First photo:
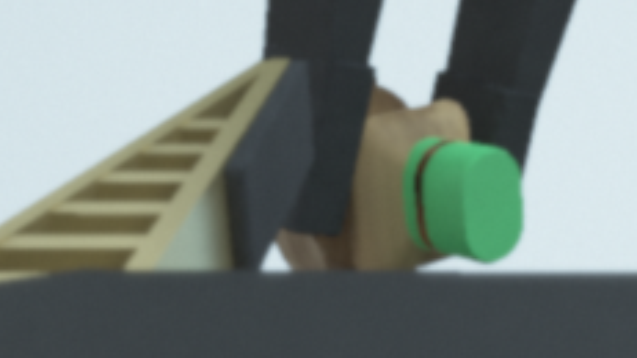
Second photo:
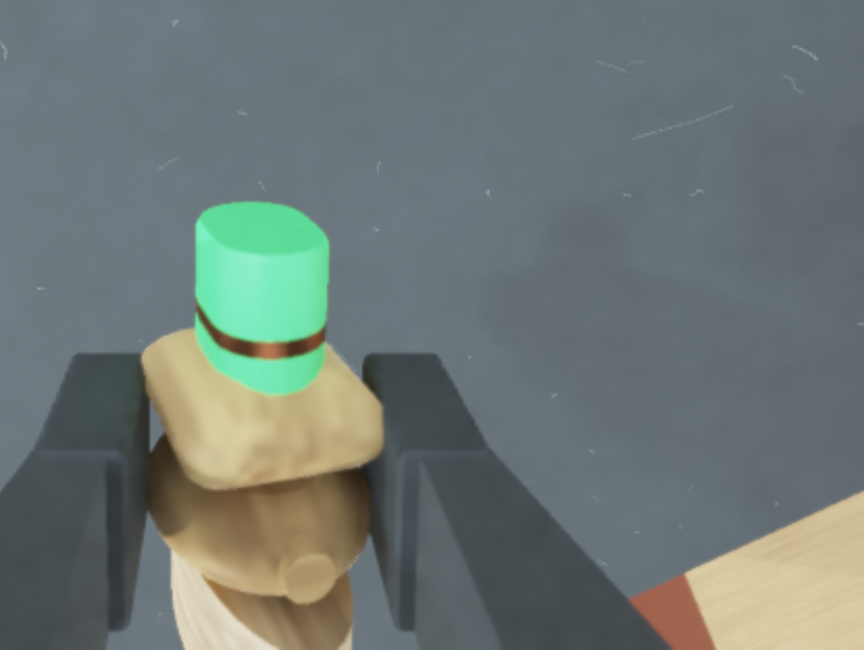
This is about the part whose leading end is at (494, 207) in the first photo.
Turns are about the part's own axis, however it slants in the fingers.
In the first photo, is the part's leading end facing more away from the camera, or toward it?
toward
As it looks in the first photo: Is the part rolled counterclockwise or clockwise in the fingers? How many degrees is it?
17 deg counterclockwise
